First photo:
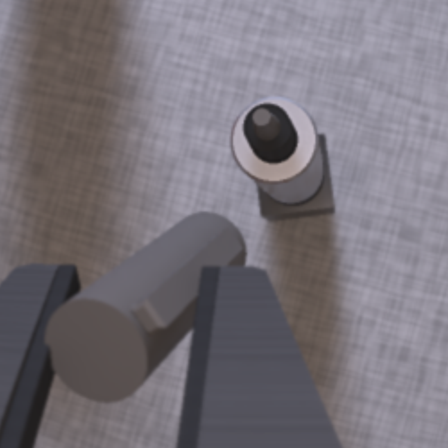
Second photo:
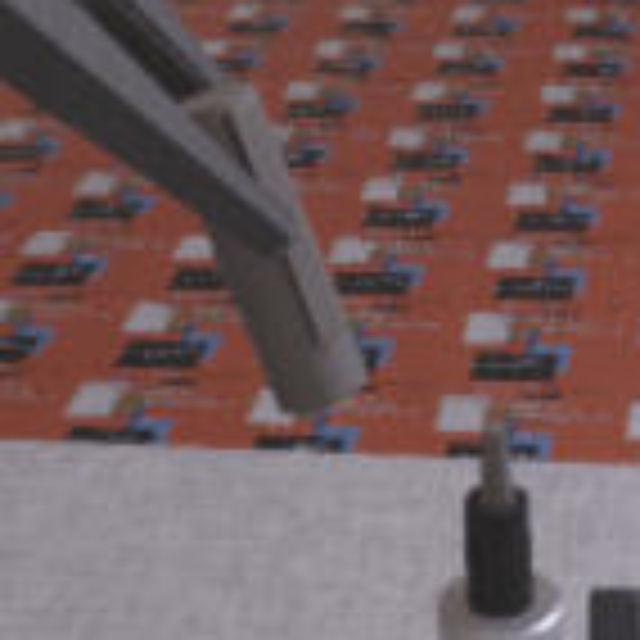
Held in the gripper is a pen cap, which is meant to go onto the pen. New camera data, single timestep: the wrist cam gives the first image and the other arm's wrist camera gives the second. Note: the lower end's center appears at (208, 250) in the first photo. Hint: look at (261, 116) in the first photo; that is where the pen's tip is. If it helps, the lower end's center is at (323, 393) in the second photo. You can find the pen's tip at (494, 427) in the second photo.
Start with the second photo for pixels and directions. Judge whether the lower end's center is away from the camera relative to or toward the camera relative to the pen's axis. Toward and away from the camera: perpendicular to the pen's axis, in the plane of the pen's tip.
away
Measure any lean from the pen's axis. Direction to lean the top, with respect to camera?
Toward the camera.
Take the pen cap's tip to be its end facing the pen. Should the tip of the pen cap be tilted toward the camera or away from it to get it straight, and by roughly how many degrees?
Away from the camera, 8°
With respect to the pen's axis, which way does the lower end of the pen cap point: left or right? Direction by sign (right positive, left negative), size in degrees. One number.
17
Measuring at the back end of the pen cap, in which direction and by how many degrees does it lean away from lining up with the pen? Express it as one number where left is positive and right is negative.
+17°
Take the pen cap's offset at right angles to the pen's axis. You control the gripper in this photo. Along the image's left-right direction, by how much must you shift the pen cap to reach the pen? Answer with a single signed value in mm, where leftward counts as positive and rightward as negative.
-21.6 mm
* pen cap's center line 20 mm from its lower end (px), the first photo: (161, 292)
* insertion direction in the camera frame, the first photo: [0.04, 0.16, 0.99]
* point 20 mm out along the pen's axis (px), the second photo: (489, 285)
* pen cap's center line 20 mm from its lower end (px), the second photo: (266, 252)
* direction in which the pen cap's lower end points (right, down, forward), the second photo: [0.33, 0.90, 0.29]
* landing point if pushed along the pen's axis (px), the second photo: (325, 414)
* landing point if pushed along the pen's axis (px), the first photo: (211, 250)
